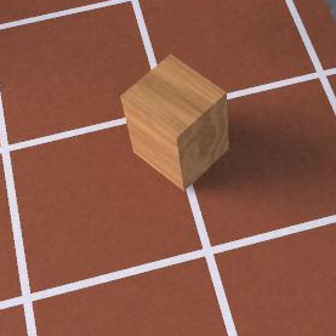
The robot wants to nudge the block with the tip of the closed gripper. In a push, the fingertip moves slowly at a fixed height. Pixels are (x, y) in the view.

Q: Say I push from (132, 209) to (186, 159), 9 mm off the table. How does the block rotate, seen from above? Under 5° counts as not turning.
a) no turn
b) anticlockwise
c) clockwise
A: b
